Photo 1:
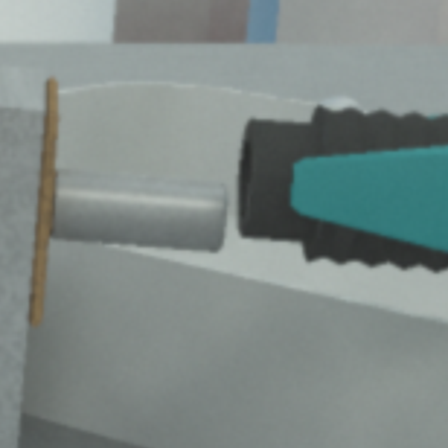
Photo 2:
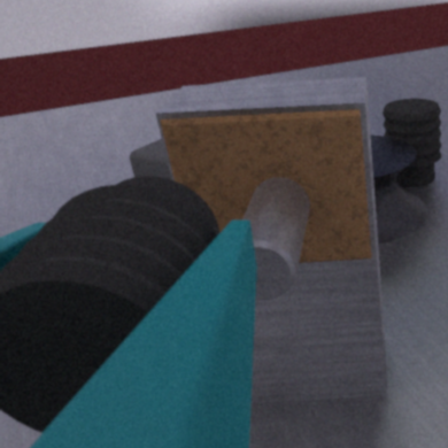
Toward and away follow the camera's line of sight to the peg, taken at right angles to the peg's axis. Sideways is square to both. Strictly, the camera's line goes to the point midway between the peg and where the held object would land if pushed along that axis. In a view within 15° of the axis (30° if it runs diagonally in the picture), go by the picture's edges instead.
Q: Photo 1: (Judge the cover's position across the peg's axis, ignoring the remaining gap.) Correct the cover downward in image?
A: Yes
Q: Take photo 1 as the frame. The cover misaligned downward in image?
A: No
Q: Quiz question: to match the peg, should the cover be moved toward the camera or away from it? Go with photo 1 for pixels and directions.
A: Away from it
